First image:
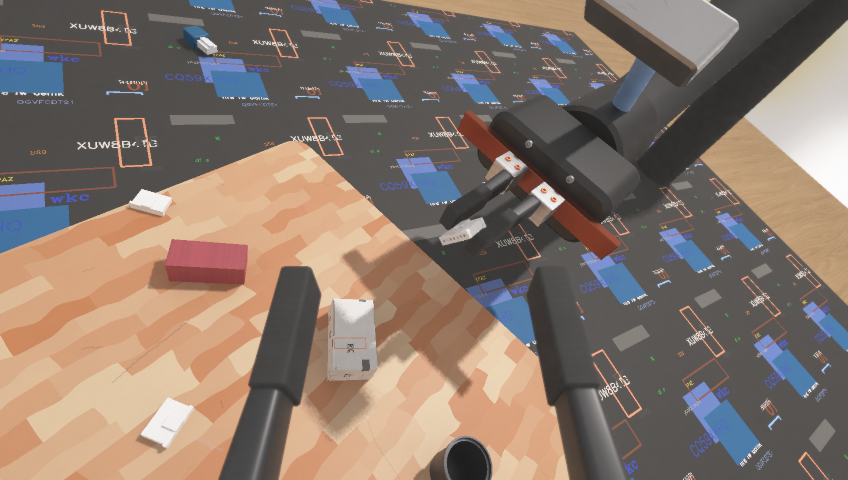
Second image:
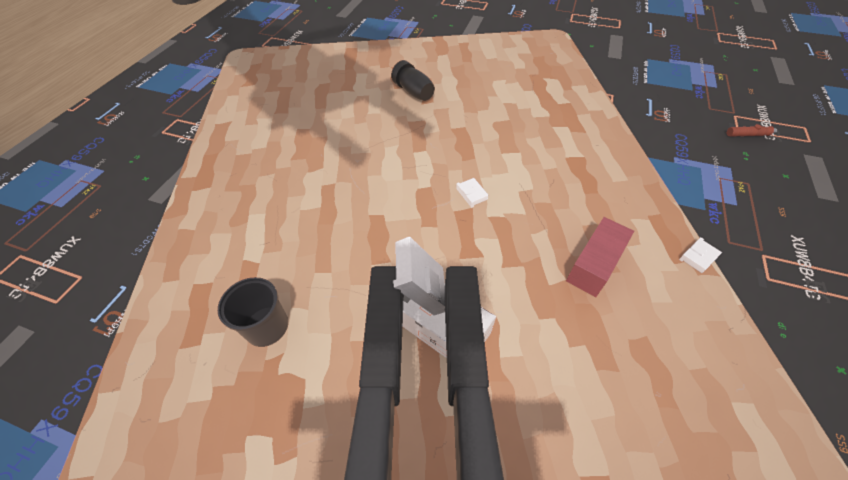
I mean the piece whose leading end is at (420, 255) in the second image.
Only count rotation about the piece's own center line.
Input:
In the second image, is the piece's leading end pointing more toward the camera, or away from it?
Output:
away
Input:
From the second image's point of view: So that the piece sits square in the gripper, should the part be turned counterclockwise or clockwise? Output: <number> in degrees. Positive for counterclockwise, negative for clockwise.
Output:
-29.5
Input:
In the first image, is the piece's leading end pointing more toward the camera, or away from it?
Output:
toward
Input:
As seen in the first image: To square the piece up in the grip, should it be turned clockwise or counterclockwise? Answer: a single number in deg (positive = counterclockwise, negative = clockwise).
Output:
+29.5
